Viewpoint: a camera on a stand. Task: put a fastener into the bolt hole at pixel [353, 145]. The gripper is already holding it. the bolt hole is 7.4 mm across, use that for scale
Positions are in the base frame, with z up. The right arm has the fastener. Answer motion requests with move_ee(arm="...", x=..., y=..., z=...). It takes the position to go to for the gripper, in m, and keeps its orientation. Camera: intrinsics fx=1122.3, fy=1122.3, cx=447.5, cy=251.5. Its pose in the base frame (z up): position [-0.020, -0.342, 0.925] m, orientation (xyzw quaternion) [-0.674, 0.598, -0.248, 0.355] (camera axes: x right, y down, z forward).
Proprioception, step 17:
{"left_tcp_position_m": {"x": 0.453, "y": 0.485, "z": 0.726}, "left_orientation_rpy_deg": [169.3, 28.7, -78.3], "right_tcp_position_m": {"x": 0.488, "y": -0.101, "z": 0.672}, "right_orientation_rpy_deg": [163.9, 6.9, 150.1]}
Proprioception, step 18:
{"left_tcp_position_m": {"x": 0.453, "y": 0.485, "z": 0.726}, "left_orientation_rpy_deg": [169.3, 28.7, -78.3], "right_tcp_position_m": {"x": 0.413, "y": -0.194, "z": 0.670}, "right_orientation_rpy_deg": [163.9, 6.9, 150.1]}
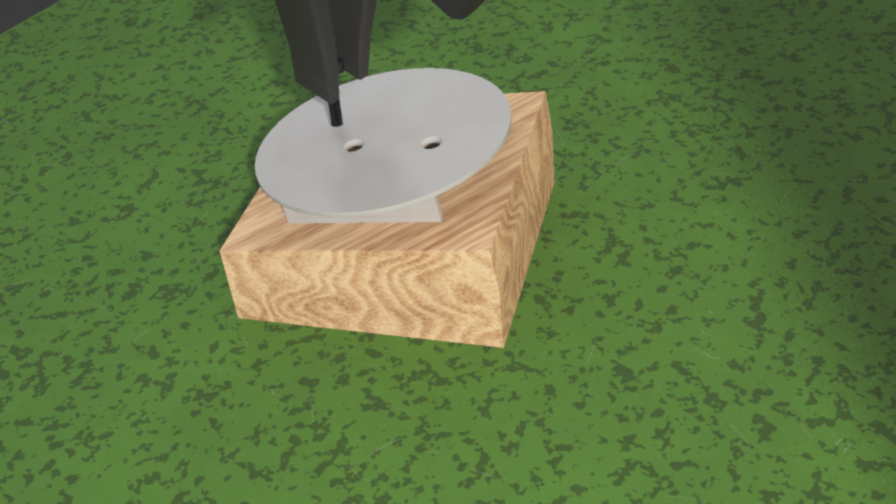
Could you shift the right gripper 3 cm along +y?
move_ee(arm="right", x=0.413, y=-0.164, z=0.670)

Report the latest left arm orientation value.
[169.3, 28.7, -78.3]
